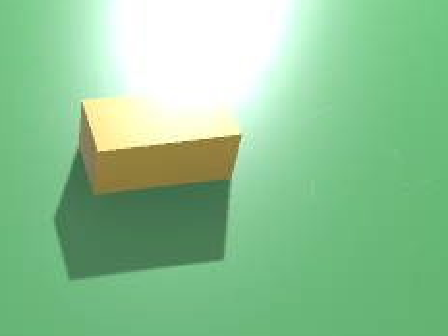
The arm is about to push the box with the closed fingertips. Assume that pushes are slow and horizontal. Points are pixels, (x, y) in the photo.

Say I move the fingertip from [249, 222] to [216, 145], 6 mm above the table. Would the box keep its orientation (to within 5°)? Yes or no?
No
